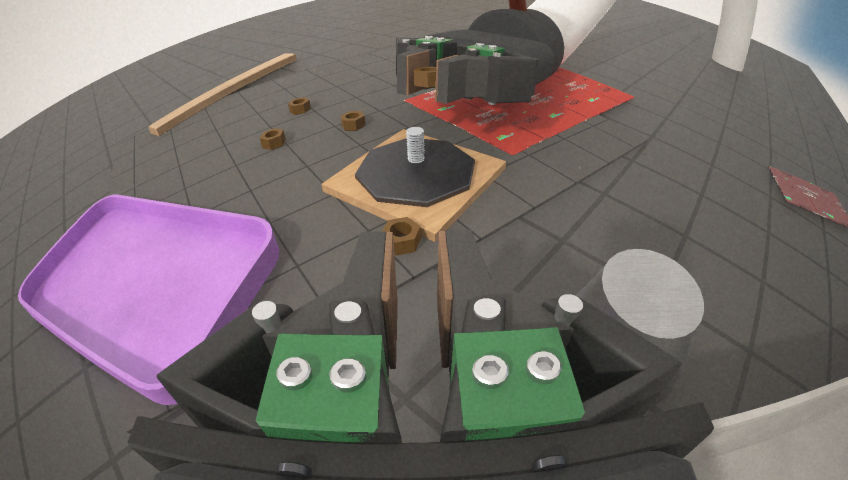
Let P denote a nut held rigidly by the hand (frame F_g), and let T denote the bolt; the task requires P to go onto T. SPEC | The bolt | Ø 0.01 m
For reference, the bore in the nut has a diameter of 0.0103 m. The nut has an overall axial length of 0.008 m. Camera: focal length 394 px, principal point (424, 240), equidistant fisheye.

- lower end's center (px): (429, 84)
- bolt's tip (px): (415, 130)
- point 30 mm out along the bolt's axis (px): (412, 79)
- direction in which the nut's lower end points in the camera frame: [0.03, 0.82, 0.58]
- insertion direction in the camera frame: [0.02, 0.73, 0.68]
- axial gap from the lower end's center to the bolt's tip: 22.1 mm
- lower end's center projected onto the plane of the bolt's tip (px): (430, 119)
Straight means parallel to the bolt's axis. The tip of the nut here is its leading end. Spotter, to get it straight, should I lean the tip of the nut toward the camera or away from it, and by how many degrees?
Away from the camera, 8°
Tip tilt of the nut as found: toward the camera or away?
As found, the tip is tilted 8° toward the camera.
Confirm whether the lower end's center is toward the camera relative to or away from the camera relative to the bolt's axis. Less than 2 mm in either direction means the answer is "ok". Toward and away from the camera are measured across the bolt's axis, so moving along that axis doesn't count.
away
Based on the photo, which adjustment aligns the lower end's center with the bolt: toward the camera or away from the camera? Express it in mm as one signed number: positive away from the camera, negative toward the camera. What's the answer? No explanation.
-13.6
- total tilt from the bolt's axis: 8 deg
